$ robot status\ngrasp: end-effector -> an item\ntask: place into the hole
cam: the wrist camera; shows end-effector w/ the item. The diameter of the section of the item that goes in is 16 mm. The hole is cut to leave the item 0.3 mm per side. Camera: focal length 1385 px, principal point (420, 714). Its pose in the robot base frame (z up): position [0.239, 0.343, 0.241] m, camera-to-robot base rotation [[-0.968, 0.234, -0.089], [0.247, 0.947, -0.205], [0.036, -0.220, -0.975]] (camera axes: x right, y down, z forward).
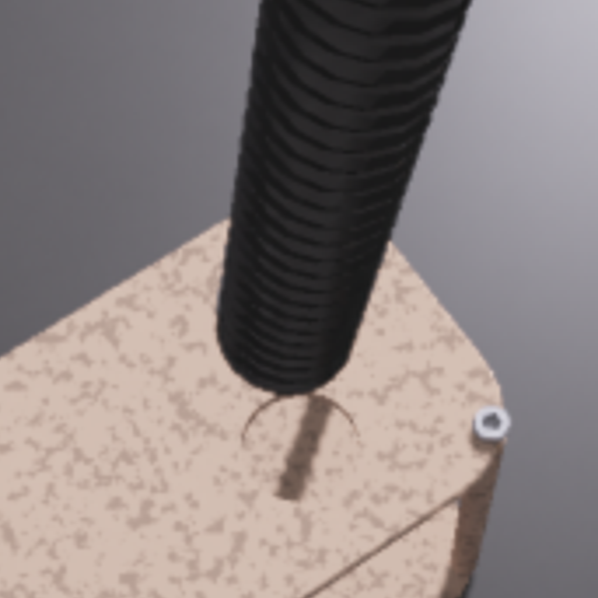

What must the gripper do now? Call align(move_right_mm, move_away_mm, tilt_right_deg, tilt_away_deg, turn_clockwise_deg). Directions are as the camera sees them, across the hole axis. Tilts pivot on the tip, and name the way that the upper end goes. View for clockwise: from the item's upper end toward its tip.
align(0.4, 3.2, -10, 1, 0)
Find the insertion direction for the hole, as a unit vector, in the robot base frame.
[0.00, 0.00, -1.00]
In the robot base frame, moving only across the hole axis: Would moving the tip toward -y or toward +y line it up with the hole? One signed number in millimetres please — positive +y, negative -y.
-3.1
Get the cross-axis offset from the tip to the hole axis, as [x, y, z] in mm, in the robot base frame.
[-0.7, -3.1, 0.0]
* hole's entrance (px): (300, 445)
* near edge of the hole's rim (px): (306, 501)
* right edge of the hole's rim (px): (359, 439)
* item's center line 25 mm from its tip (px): (314, 208)
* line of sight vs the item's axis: 29 degrees
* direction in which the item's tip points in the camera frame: [-0.21, 0.22, 0.95]
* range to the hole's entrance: 19.8 cm
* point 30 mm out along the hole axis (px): (287, 342)
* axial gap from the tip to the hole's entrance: 37.9 mm
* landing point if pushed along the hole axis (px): (300, 467)
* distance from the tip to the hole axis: 3.2 mm
